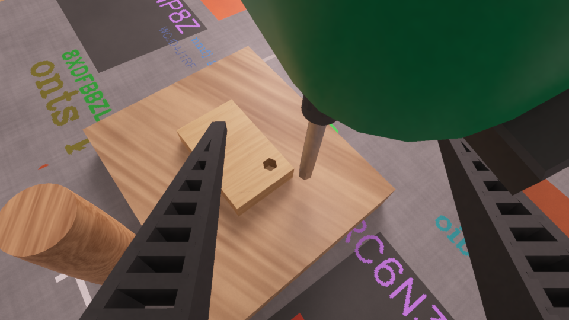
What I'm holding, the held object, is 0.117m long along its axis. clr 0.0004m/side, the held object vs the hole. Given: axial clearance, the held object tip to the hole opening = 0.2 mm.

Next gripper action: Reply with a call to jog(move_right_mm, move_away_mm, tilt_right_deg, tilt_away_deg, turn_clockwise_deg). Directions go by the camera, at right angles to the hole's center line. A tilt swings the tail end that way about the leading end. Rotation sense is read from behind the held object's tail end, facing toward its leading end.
jog(-22.1, 3.6, 0, 0, -13)
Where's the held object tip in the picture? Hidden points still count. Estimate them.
x=304, y=174
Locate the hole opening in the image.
x=269, y=164
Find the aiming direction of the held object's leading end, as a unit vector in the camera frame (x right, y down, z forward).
[-0.05, 0.48, 0.88]
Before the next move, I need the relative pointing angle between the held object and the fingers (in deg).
17
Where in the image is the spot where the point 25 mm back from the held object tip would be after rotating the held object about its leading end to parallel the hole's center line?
x=309, y=154
